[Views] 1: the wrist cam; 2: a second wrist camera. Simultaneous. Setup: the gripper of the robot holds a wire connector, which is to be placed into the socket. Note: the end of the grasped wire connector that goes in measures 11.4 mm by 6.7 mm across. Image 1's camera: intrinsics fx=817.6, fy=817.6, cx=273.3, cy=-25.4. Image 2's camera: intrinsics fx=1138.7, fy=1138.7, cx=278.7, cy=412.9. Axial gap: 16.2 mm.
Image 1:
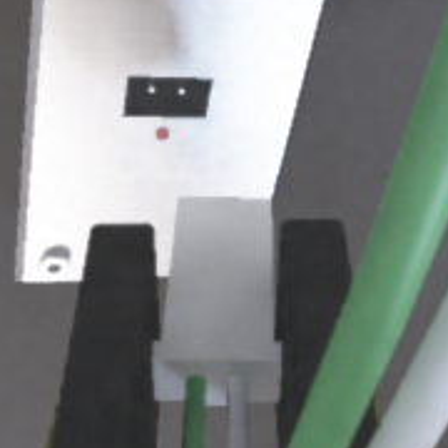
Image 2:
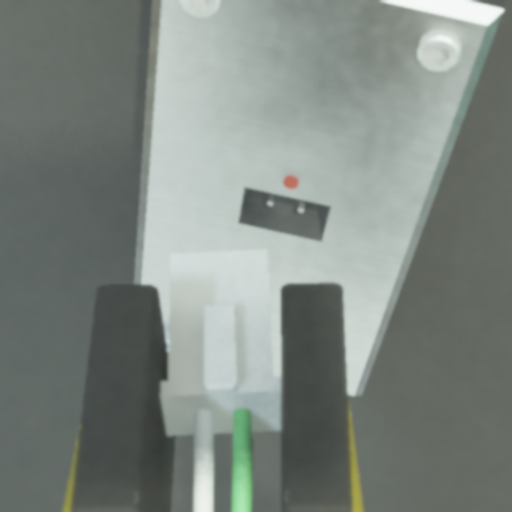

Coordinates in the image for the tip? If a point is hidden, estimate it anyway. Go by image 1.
(224, 214)
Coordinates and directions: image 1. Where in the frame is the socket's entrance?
(168, 97)
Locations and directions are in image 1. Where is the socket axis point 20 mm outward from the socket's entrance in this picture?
(186, 205)
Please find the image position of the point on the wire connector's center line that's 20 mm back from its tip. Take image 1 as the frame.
(217, 365)
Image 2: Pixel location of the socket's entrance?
(283, 214)
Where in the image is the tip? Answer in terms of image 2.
(220, 269)
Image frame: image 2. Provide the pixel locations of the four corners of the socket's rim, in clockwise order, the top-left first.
(244, 186), (331, 206), (321, 241), (237, 223)
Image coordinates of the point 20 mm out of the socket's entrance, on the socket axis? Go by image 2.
(258, 331)
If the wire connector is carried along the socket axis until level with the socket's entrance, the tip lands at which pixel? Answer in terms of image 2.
(244, 176)
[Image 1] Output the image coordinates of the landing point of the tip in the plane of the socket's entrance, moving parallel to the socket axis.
(205, 128)
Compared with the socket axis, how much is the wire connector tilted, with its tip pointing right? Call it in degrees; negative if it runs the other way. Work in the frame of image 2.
-11
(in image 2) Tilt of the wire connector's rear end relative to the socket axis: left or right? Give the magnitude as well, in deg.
Right, 11°
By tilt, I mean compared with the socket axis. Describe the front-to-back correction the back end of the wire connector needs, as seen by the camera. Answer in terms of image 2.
Leaning away from the camera
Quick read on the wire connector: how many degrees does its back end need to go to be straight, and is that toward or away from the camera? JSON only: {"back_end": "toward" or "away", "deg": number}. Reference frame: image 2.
{"back_end": "away", "deg": 4}
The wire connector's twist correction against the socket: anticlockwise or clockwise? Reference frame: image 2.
The twist correction is clockwise.
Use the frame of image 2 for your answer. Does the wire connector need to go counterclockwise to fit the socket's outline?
No
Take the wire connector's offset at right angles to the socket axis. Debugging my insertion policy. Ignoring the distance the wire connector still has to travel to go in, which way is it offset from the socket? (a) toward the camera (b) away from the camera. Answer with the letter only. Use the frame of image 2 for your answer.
a
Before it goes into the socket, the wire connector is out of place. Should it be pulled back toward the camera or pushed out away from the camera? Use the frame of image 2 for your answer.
Pushed out
